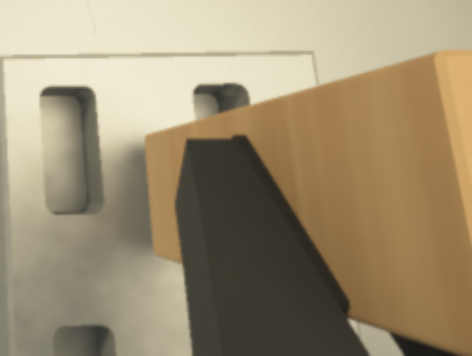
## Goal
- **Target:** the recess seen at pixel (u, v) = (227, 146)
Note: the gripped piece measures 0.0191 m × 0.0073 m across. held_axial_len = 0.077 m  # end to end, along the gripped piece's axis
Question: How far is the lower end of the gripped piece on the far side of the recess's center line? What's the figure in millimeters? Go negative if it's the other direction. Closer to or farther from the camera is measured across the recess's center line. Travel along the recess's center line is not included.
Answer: -13.1

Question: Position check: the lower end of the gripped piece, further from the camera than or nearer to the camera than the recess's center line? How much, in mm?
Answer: 13.1 mm nearer

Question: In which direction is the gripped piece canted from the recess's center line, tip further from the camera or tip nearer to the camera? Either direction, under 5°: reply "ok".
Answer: ok

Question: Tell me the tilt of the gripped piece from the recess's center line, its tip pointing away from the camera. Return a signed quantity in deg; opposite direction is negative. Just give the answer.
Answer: 1

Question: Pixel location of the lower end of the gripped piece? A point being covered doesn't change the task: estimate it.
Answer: (170, 193)

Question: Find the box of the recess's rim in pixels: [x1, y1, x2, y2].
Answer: [190, 83, 265, 213]

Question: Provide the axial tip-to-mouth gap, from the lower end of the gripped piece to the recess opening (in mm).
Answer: 6.3

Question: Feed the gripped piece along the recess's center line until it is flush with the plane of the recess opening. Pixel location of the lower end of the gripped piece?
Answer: (159, 193)
